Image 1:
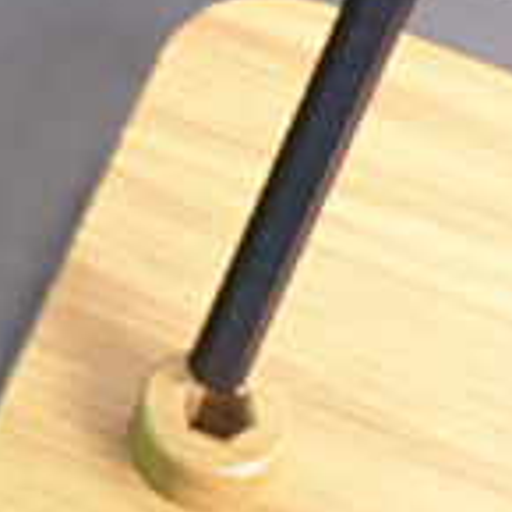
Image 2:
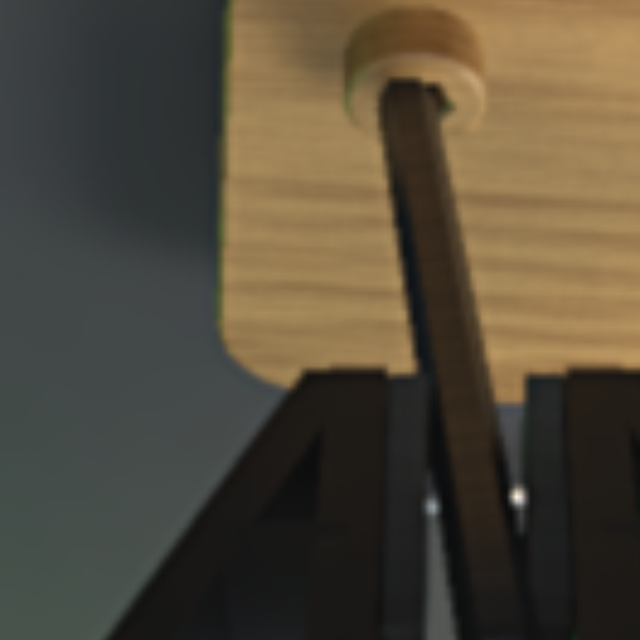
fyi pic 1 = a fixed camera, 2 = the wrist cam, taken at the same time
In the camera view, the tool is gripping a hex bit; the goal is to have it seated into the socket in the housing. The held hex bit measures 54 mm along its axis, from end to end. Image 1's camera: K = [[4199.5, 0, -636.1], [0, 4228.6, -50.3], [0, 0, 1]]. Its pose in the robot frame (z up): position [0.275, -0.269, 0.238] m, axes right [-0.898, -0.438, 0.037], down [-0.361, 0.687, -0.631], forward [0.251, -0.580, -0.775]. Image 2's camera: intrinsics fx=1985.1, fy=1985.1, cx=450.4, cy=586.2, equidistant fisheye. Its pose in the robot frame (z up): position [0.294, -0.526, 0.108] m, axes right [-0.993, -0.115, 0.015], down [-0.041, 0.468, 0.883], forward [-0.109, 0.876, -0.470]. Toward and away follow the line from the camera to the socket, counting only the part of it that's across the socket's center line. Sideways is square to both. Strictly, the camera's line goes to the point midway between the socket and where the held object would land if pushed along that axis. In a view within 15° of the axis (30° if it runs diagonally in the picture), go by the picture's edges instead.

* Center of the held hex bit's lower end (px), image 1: (213, 377)
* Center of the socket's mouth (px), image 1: (216, 406)
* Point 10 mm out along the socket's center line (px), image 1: (248, 316)
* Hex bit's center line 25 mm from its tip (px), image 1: (354, 57)
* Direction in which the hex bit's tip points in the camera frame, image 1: [-0.23, 0.81, 0.53]
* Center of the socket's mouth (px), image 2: (415, 105)
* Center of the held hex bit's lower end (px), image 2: (404, 98)
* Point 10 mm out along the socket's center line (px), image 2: (415, 220)
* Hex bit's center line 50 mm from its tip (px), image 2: (492, 599)
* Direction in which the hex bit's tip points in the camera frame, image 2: [-0.10, -0.66, 0.74]
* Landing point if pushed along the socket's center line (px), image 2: (404, 90)
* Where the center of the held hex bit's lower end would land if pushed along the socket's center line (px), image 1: (211, 384)
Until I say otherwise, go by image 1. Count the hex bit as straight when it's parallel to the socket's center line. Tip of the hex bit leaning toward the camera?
Yes
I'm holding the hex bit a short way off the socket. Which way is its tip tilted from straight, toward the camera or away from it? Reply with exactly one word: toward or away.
toward
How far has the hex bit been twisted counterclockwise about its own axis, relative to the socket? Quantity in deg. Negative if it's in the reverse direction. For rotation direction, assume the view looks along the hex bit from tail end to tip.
7.1
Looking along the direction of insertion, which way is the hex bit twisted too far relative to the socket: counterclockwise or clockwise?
counterclockwise
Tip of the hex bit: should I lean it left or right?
Right.
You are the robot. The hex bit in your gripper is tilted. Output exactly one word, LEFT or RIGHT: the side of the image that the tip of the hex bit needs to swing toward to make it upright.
RIGHT
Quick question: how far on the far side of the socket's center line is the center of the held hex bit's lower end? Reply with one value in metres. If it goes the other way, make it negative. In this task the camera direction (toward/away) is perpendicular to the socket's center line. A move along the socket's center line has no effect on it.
0.002
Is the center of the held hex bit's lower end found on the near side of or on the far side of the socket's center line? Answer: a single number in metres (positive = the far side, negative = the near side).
0.002
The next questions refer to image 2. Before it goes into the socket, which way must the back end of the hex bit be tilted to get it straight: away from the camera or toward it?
The back end must be tilted 20.3° away from the camera.
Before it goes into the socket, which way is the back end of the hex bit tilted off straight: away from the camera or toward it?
The back end is tilted 20.3° toward the camera.
